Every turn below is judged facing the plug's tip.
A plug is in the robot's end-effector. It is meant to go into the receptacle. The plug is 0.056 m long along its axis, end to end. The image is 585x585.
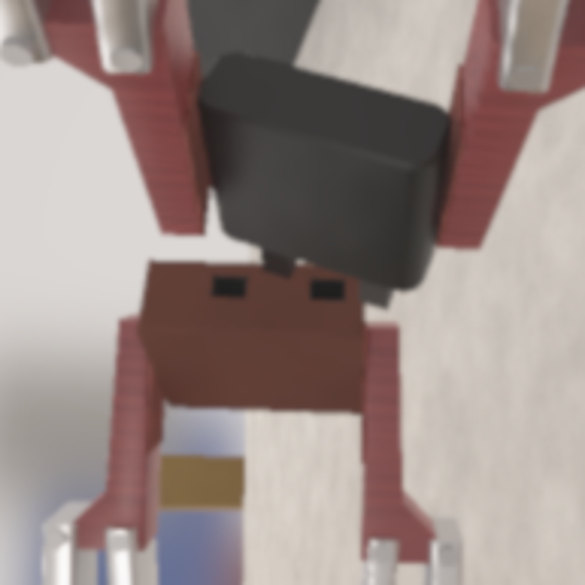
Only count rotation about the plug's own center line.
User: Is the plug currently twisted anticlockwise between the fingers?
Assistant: Yes
